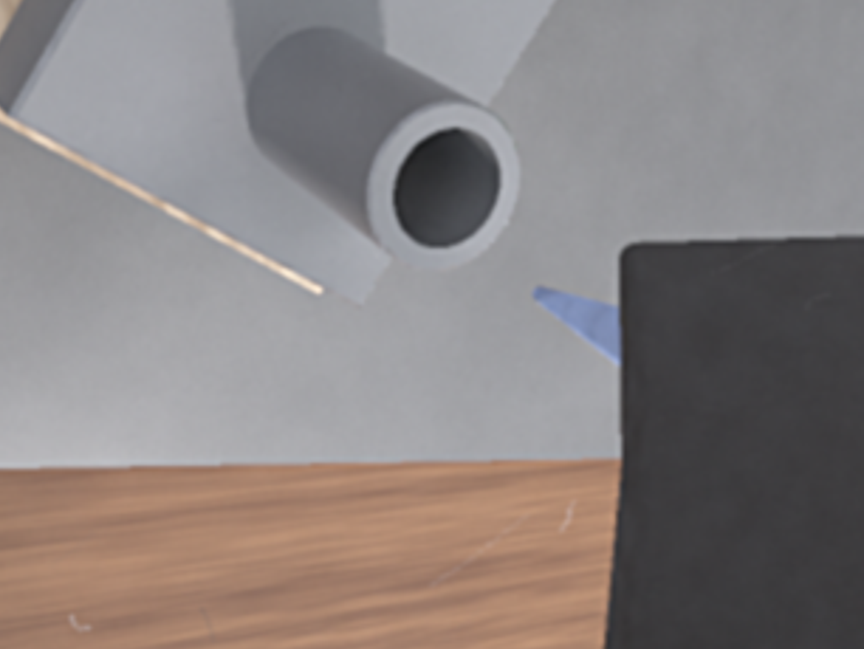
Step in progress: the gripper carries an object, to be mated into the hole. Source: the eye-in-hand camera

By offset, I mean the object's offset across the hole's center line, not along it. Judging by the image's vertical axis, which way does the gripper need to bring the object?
Up

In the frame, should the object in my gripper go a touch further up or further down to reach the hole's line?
up

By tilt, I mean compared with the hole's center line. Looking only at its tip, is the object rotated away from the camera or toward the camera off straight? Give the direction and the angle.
Away from the camera, 4.7°

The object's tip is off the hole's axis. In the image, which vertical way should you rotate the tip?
Up

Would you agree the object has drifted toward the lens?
Yes
